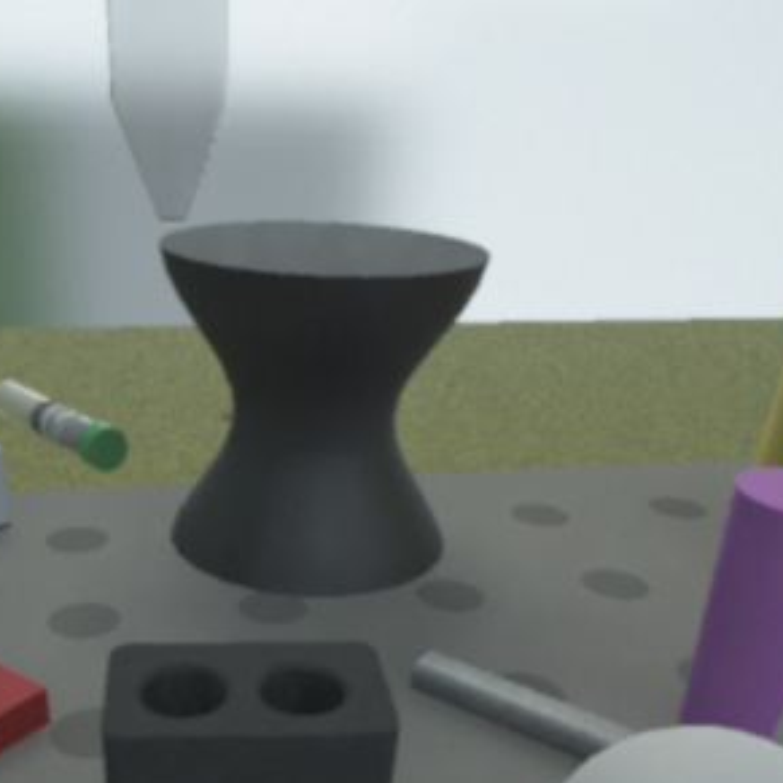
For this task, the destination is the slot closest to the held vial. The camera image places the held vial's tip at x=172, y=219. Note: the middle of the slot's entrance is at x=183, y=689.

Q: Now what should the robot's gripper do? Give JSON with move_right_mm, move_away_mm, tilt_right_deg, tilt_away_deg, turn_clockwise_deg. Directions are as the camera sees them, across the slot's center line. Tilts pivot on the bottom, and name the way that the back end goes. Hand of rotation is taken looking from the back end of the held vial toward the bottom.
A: {"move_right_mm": 0.3, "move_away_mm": -0.2, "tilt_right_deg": 0, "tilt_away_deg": 0, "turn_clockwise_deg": 0}

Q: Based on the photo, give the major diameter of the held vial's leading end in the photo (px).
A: 27 px

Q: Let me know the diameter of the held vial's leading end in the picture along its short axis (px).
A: 4 px

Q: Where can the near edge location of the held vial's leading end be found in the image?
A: x=172, y=221

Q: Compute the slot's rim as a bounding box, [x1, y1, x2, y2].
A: [139, 666, 226, 714]

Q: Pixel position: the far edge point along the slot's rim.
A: x=182, y=666

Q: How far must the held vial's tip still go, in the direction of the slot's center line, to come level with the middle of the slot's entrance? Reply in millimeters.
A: 79 mm

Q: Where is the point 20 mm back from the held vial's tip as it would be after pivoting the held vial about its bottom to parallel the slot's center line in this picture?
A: x=168, y=45

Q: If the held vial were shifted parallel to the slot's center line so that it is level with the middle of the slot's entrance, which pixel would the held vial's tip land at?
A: x=181, y=689
